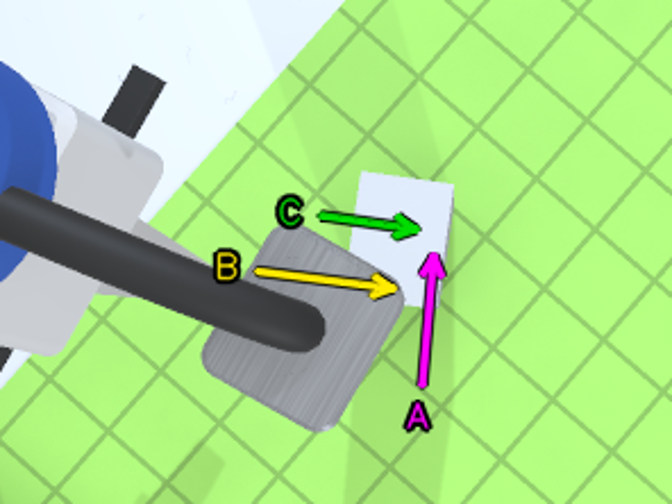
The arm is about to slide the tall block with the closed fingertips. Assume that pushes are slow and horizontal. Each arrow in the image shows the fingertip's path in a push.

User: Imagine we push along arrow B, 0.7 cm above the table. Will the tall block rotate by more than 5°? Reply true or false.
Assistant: true
